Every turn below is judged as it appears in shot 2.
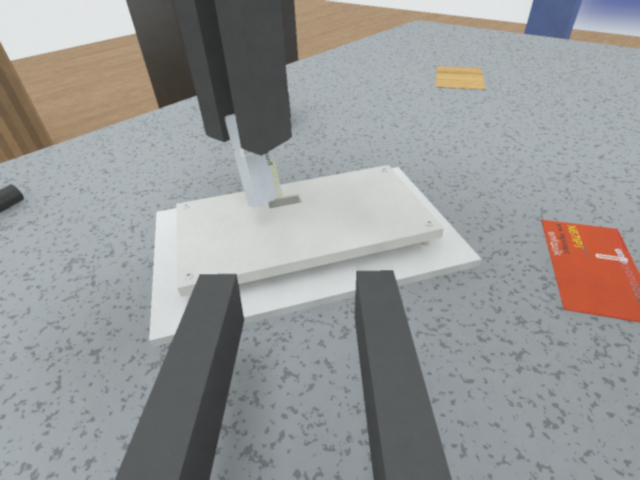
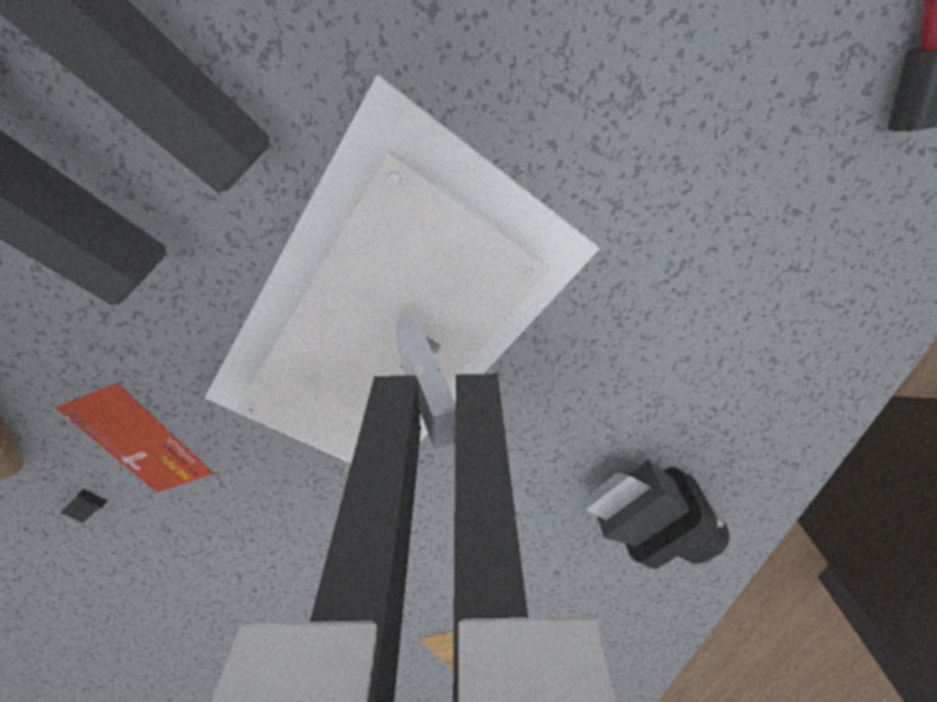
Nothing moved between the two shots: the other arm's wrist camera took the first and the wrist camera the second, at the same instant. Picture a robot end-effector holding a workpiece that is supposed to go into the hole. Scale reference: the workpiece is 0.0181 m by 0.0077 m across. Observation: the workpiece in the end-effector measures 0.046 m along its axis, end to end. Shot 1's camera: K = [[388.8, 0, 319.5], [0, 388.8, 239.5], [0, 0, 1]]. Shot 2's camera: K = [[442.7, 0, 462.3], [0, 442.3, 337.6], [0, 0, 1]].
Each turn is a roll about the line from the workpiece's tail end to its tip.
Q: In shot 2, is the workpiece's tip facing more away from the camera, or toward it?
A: Away
